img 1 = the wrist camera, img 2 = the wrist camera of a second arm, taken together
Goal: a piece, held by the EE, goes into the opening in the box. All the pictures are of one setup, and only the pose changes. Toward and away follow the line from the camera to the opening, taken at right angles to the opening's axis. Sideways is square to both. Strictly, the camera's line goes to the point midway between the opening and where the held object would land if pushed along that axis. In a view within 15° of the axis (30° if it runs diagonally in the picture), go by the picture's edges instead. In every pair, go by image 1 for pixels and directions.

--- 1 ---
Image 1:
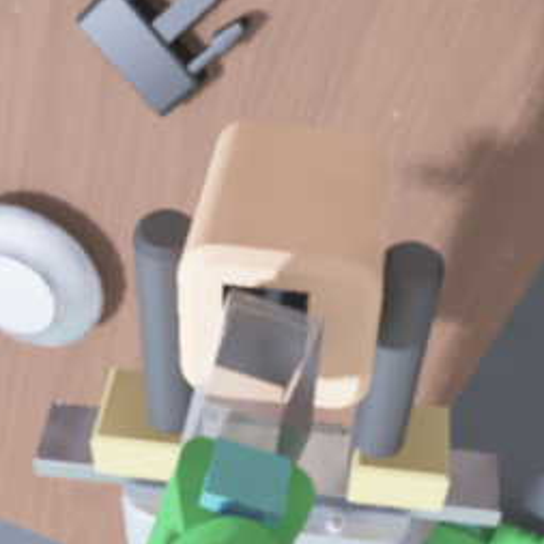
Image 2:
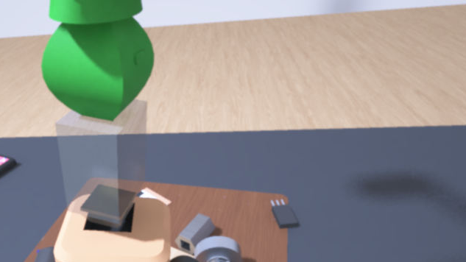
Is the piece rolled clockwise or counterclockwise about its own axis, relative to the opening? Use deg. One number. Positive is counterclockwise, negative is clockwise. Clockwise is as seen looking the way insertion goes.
-15.9

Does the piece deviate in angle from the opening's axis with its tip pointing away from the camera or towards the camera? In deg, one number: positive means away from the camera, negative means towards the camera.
-0.1

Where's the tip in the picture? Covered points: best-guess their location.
(263, 325)

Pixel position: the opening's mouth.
(264, 323)

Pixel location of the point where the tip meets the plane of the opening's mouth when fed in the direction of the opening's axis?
(263, 324)

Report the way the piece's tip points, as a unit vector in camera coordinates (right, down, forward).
[0.04, -0.70, 0.71]

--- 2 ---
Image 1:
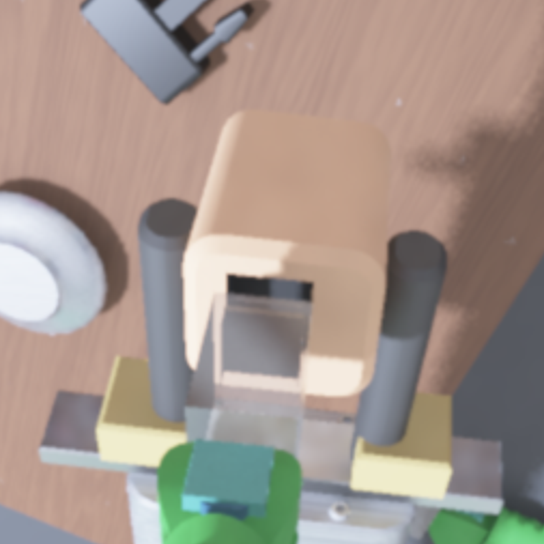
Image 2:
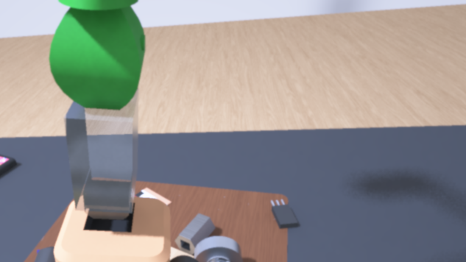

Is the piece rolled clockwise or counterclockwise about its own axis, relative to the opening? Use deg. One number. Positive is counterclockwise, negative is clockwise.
0.0

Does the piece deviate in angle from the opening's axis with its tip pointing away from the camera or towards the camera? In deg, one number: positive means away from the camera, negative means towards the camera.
0.0

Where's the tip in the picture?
(267, 321)

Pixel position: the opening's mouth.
(268, 312)

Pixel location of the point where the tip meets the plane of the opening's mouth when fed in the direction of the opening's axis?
(268, 312)

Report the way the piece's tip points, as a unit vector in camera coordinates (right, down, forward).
[0.04, -0.71, 0.70]

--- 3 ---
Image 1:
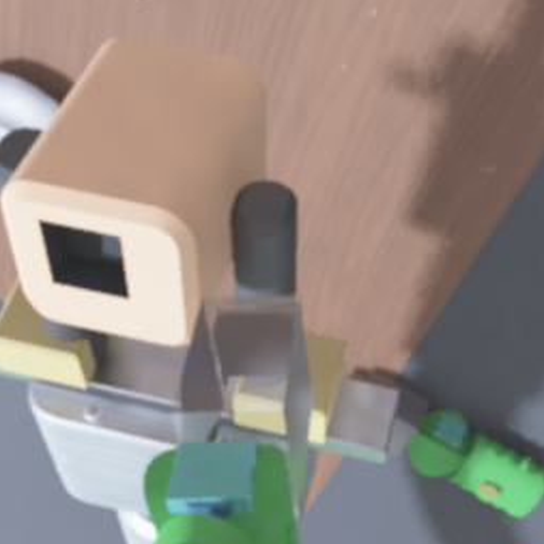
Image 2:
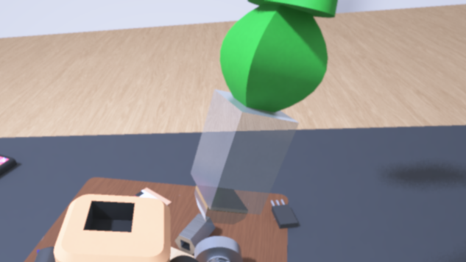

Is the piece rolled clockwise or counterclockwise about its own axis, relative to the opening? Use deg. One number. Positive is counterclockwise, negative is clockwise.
9.3

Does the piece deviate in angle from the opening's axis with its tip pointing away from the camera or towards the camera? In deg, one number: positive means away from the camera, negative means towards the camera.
11.1

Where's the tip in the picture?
(265, 321)

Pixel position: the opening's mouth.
(85, 260)

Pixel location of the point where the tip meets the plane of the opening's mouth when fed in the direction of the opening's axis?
(271, 306)

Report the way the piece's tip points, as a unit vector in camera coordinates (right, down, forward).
[0.04, -0.71, 0.70]
